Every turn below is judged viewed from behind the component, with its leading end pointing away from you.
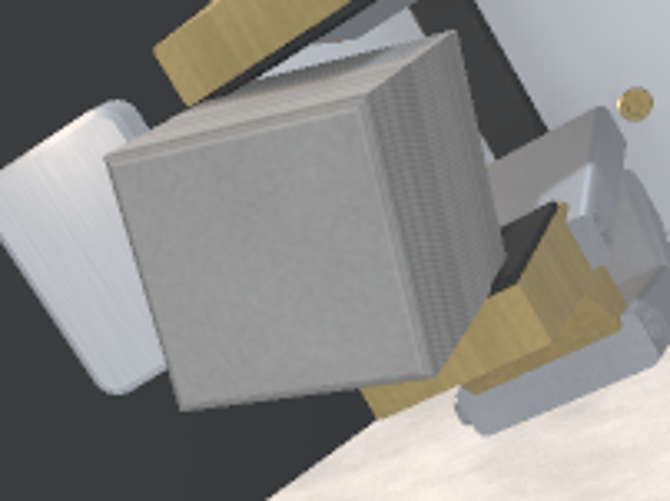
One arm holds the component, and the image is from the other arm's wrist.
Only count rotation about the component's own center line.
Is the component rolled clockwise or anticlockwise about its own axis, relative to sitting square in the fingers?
anticlockwise
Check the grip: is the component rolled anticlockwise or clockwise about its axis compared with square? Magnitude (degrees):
17 degrees anticlockwise
